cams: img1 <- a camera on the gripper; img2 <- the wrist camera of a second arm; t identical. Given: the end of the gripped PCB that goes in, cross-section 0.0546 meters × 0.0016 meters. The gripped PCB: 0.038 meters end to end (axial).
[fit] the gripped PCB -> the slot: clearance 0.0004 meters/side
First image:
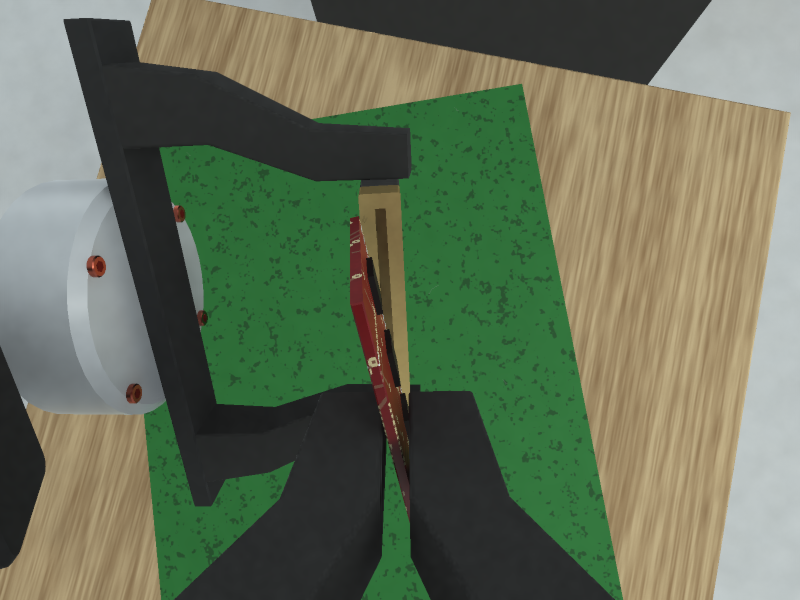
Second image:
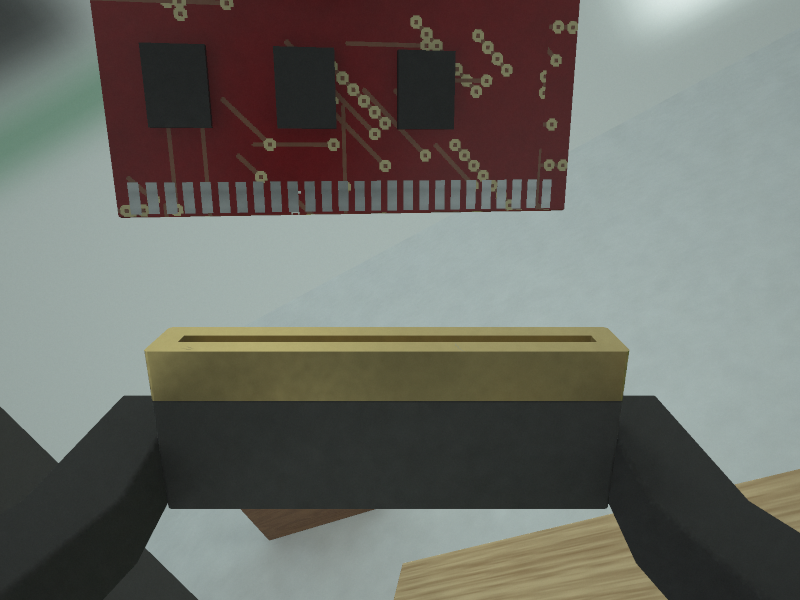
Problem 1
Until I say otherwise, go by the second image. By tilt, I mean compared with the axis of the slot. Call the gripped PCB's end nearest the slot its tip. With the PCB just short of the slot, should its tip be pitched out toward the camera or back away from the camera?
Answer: Back away from the camera
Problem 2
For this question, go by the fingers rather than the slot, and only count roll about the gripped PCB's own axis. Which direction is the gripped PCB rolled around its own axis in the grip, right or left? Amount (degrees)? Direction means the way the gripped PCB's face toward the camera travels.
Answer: Right, 10.7°
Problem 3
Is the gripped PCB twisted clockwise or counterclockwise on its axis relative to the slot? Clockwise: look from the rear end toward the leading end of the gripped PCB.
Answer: Counterclockwise
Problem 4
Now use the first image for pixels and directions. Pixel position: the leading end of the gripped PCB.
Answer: x=386, y=345
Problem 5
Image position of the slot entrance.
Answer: x=387, y=325
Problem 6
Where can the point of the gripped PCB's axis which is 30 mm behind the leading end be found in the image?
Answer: x=398, y=439
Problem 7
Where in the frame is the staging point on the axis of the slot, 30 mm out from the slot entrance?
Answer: x=389, y=399
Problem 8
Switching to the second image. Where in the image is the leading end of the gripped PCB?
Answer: x=354, y=213
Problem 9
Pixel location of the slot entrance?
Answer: x=387, y=338
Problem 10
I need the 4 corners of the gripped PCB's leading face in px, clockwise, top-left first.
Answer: x=125, y=218, x=129, y=216, x=553, y=209, x=558, y=210
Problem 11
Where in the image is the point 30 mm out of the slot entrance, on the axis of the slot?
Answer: x=385, y=100
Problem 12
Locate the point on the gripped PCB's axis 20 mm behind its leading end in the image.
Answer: x=350, y=38
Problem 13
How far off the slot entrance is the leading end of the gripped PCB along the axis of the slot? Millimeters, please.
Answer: 16.8 mm
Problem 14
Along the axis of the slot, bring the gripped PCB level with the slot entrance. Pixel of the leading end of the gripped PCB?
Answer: x=357, y=338
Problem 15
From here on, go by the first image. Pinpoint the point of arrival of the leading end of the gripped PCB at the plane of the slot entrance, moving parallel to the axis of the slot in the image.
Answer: x=386, y=309
